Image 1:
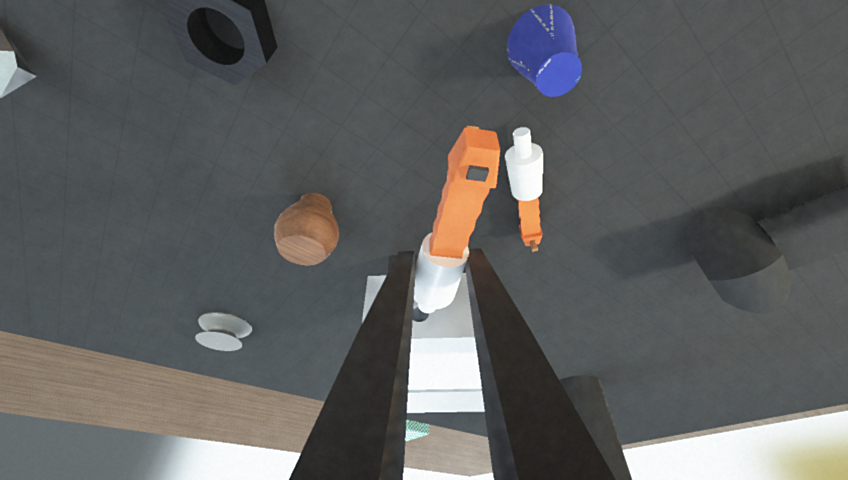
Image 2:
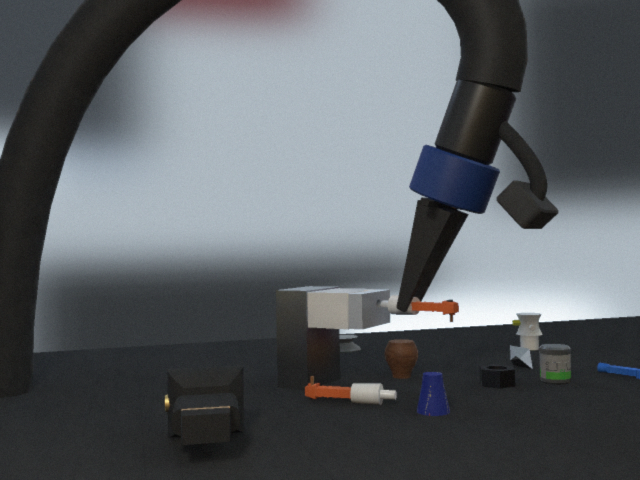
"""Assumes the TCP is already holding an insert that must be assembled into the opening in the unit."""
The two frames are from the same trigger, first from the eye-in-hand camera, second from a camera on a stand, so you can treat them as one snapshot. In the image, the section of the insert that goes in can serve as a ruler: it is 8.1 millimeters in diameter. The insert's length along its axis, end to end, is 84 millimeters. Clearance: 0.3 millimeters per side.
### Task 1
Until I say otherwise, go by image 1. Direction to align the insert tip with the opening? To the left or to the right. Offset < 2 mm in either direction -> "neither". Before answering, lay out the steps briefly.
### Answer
Tip at (426, 305), opening at (419, 313)
Gap along the axis ≈ 6.9 mm
Pushed straight in, it lands at (427, 313)
Its miss has a component of 8.1 px to the right
Scale that way ≈ 2.24 px/mm
Offset = 8.1 / 2.24 = 3.6 mm
So: left
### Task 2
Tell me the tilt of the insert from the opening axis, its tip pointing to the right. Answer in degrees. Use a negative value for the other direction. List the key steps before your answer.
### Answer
Tip at (426, 305)
50 mm back along its center line: (452, 227)
If it were straight, that would be at (419, 225)
The difference has a component of 32.8 px to the right
At about 3.06 px/mm, that's 32.8 / 3.06 = 10.7 mm
Its rear end leans asin(10.7 / 50) = 12° that way, so its tip points to the left
So: -12
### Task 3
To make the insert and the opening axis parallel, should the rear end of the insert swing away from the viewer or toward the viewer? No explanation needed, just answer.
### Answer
away
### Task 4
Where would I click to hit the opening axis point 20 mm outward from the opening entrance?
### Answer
(416, 288)
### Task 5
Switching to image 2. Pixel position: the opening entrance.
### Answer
(378, 303)
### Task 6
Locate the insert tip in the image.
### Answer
(383, 304)
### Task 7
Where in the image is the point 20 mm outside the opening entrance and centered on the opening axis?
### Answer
(396, 304)
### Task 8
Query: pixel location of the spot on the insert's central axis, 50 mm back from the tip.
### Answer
(425, 306)
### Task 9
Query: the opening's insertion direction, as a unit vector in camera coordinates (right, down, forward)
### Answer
[-0.85, 0.03, 0.52]
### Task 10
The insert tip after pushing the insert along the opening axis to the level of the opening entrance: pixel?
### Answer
(376, 304)
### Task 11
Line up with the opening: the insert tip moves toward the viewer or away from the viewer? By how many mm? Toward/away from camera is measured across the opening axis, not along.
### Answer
away, 3.6 mm
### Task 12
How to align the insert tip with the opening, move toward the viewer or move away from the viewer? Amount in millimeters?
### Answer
away, 3.6 mm
